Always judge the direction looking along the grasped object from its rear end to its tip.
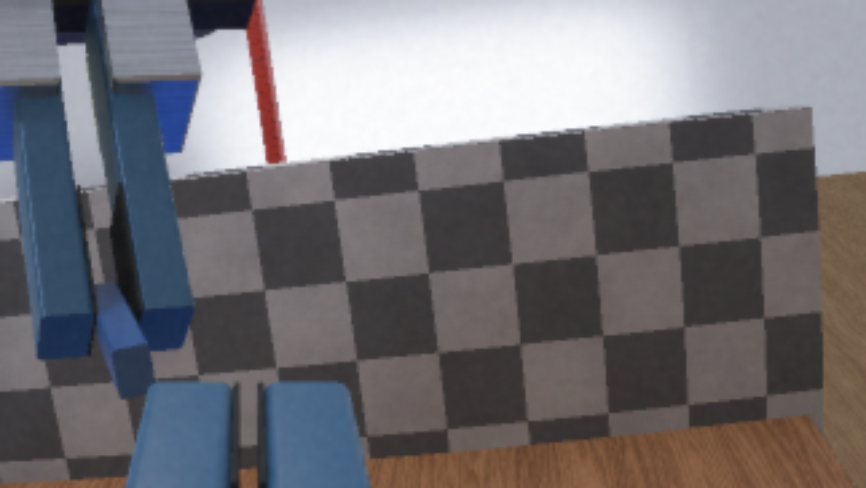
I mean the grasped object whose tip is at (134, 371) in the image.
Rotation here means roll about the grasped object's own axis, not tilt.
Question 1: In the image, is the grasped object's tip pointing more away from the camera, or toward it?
Toward
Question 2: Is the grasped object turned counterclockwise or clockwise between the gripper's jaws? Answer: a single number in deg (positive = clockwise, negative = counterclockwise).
8.6
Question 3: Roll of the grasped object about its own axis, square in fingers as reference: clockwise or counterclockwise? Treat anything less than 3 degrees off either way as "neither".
Clockwise
